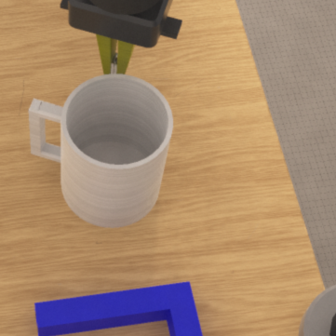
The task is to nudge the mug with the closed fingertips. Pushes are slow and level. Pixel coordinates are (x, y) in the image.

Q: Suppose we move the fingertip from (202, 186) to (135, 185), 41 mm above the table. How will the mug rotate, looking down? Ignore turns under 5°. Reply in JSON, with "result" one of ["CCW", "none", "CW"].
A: {"result": "CW"}
